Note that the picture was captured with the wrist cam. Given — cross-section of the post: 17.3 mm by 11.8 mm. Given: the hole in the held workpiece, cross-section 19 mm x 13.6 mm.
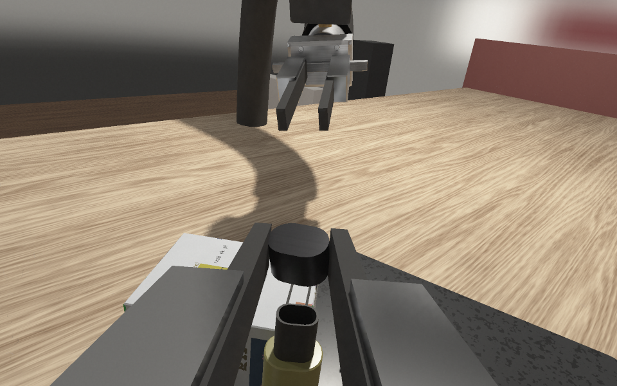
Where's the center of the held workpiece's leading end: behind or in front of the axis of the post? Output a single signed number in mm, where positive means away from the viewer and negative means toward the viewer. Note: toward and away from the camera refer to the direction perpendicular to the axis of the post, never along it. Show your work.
Lower end at (300, 268), post at (297, 314)
Gap along the axis ≈ 21.3 mm
Pushed straight on, it lands at (295, 311)
Its miss has a component of 3.1 px away from the viewer
Scale that way ≈ 1.78 px/mm
Offset = 3.1 / 1.78 = 1.7 mm
Final answer: 1.7

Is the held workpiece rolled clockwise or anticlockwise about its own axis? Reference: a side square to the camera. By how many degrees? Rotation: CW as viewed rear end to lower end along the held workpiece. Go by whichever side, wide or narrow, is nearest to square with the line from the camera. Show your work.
Across its lower end, its midline runs from (272, 263) to (328, 274)
Square to the camera, that would run from (270, 270) to (329, 266)
So it's rolled about 21° clockwise
Final answer: clockwise, 21°

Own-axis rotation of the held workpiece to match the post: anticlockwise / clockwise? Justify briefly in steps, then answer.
Across its lower end, its midline runs from (272, 263) to (328, 274)
Matched to the post, that would run from (271, 268) to (329, 268)
So it's rolled about 15° clockwise
Final answer: anticlockwise

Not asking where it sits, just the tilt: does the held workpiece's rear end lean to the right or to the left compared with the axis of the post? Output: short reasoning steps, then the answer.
Lower end at (300, 268)
10 mm back along its center line: (298, 249)
If it were straight, that would be at (302, 246)
The difference has a component of 3.2 px to the left
At about 2.7 px/mm, that's 3.2 / 2.7 = 1.2 mm
Its rear end leans asin(1.2 / 10) = 7° that way, so its lower end points to the right
Final answer: left

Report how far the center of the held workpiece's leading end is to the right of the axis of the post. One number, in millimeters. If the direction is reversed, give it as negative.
-1.0

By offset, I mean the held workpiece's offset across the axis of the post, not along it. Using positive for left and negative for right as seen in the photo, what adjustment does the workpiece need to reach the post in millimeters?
-1.0 mm

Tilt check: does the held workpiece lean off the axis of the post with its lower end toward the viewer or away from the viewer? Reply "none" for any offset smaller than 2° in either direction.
away

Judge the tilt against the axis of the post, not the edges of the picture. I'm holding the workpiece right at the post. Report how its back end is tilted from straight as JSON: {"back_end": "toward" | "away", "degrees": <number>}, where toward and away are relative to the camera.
{"back_end": "toward", "degrees": 9}

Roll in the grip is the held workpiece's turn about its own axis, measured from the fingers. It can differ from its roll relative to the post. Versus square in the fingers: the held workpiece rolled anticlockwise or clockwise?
clockwise

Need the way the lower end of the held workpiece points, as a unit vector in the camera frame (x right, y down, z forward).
[0.03, 0.83, 0.56]

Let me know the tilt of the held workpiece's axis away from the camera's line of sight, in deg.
45°
